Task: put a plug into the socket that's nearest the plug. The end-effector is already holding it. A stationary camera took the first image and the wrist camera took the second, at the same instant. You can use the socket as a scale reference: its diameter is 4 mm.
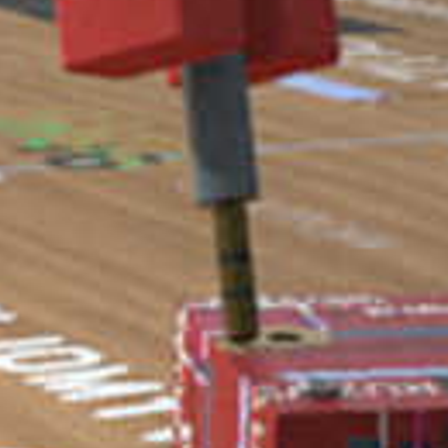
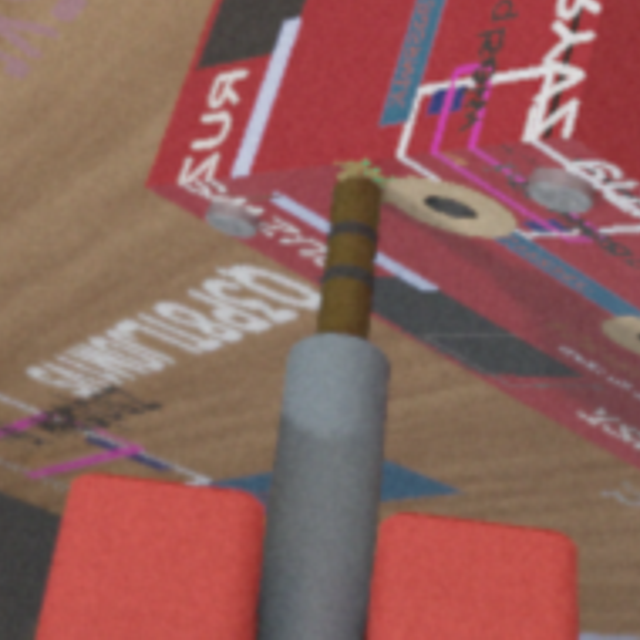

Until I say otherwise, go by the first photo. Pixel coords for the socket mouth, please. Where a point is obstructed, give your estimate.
(285, 337)
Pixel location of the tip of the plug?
(244, 342)
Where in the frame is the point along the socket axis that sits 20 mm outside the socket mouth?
(291, 139)
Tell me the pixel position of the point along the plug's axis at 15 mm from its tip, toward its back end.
(227, 191)
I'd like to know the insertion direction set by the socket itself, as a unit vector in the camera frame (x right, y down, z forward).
[-0.03, 1.00, 0.00]
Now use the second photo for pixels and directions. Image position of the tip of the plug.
(358, 186)
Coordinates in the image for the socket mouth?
(450, 207)
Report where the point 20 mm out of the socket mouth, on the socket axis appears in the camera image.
(370, 496)
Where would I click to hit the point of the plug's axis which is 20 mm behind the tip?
(329, 450)
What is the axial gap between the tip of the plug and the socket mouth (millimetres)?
1
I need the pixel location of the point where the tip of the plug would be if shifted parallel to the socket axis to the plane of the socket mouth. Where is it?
(360, 179)
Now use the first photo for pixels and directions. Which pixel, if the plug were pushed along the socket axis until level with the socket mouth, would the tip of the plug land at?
(244, 348)
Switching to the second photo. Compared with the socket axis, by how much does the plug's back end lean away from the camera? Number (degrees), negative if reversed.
-19
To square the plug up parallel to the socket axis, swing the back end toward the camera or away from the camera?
Away
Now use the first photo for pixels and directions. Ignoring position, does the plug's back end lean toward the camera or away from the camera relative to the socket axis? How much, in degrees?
19° away
